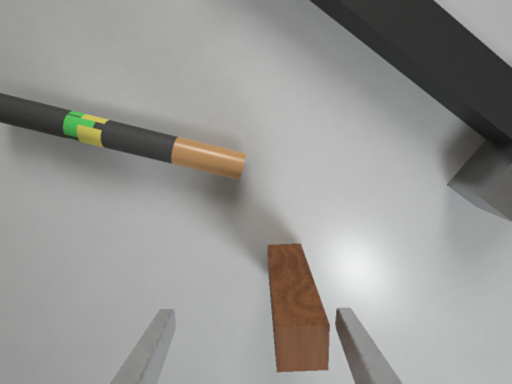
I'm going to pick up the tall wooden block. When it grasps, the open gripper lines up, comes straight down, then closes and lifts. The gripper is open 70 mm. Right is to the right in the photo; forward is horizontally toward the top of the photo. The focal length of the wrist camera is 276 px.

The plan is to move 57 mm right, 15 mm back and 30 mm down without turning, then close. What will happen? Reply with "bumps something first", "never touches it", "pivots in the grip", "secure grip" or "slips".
bumps something first

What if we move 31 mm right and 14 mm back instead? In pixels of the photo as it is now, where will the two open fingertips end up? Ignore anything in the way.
[247, 342] and [402, 341]
